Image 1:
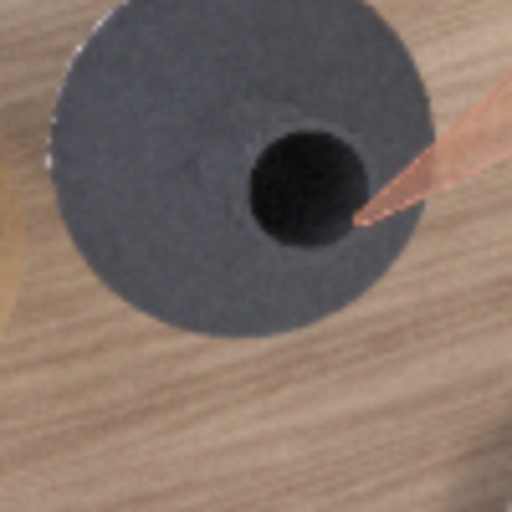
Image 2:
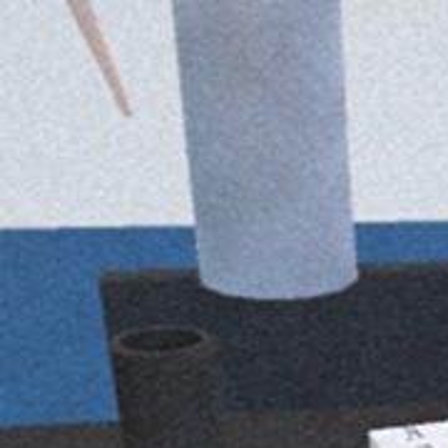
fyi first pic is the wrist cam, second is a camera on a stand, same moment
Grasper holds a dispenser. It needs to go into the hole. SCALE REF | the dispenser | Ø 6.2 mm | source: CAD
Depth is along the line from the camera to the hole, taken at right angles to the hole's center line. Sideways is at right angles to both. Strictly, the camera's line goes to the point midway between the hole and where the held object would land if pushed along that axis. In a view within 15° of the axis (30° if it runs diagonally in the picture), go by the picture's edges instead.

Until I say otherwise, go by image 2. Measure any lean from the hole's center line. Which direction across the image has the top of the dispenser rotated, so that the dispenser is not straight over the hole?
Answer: Left
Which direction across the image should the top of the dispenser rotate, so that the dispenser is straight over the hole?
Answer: Right
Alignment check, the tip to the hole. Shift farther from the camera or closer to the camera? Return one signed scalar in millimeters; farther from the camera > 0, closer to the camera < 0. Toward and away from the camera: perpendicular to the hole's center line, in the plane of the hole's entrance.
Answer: 0.0
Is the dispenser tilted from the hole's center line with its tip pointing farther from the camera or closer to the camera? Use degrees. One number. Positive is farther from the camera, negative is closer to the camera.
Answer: 10
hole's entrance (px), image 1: (308, 189)
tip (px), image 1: (360, 219)
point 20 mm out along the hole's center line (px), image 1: (335, 205)
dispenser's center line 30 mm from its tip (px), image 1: (485, 134)
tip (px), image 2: (128, 115)
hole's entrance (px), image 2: (160, 339)
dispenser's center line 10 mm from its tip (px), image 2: (100, 51)
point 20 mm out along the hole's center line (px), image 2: (143, 216)
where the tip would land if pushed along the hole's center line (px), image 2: (159, 339)
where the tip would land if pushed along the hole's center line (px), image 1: (309, 188)
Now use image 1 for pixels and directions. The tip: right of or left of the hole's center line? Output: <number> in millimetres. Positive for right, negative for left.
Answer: 0.1
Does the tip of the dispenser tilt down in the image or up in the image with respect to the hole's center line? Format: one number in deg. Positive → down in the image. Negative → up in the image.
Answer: 16
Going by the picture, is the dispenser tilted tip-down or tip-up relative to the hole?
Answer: tip-down
